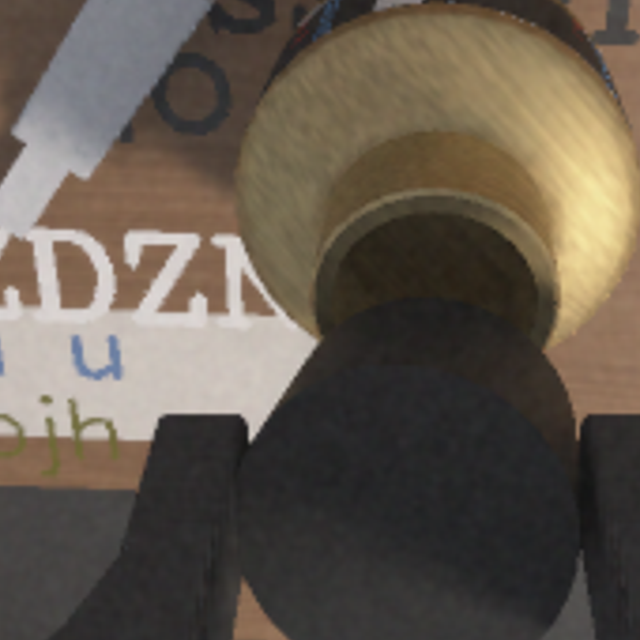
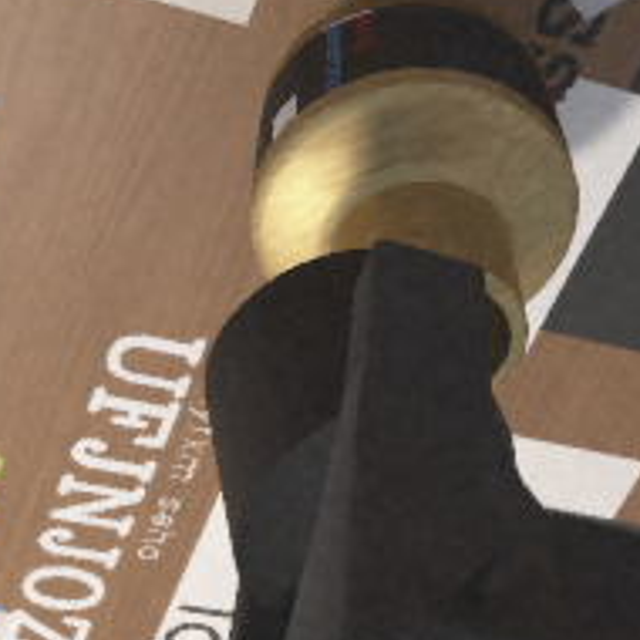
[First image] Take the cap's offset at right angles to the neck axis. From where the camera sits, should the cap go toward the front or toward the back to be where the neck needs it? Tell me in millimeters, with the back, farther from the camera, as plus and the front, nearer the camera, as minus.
-14.3 mm
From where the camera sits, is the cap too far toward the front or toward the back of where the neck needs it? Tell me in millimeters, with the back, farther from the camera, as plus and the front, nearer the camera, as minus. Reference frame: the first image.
+14.3 mm
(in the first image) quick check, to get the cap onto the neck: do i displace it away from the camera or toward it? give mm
toward the camera, 14.3 mm
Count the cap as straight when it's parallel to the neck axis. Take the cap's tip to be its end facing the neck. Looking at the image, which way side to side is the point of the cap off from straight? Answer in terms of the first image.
Right
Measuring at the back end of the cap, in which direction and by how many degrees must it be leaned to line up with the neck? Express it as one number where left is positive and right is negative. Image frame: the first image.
-6°
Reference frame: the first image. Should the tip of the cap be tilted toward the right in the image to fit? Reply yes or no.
no
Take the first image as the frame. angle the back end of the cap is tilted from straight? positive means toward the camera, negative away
+14°
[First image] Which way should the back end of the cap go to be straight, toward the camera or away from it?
Away from the camera, by 14°.
